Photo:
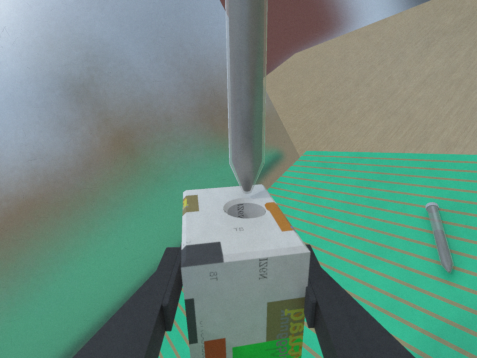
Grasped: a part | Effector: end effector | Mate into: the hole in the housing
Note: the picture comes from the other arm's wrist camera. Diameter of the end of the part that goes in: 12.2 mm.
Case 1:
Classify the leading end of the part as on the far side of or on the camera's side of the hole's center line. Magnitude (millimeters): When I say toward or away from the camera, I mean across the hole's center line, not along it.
Far side, 7 mm
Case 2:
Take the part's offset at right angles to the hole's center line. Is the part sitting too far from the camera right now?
Yes
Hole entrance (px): (246, 207)
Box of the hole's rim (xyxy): [227, 199, 265, 216]
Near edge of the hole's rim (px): (246, 216)
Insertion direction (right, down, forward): [0.02, 0.94, 0.35]
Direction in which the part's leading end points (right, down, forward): [0.01, 0.94, 0.34]
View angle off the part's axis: 67.6°
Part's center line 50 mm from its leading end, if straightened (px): (246, 37)
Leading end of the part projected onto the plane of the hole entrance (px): (247, 198)
